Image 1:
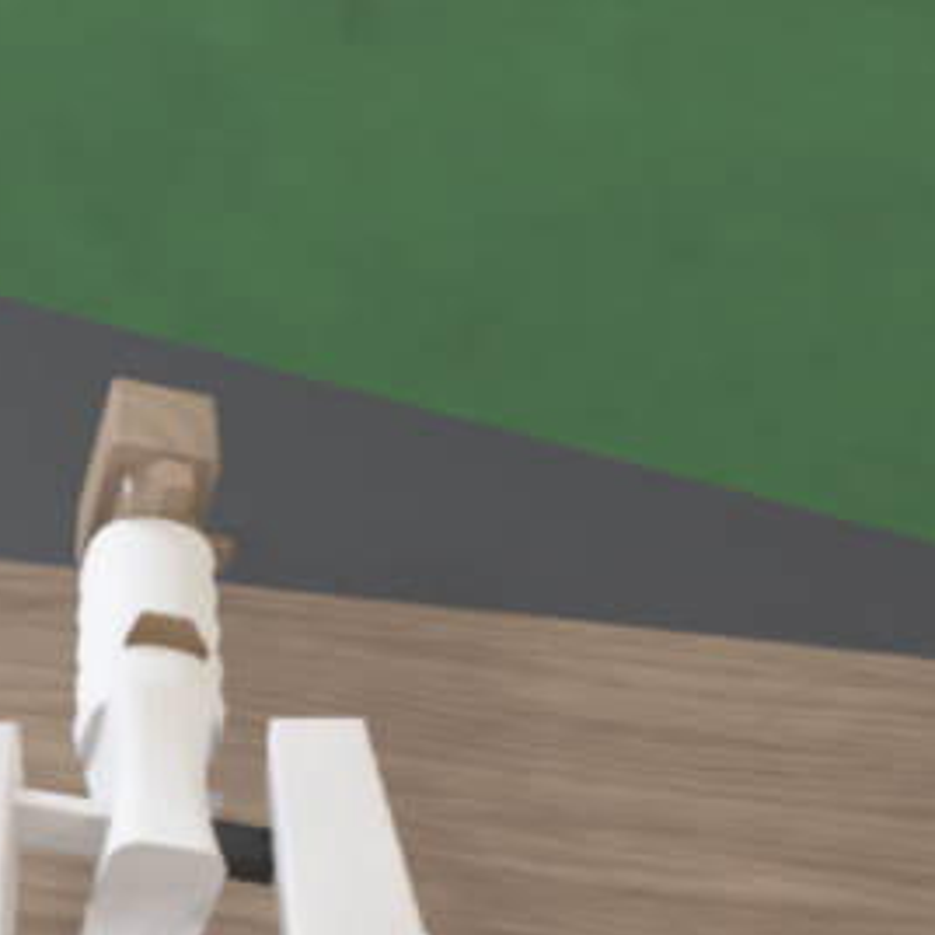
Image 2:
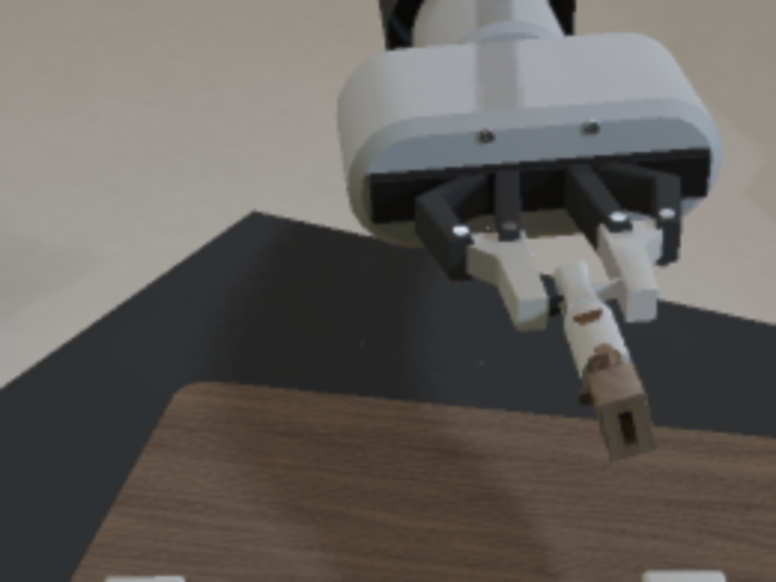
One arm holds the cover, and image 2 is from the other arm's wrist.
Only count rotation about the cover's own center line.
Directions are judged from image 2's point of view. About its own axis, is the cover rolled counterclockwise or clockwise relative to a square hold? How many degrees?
Counterclockwise, 14°
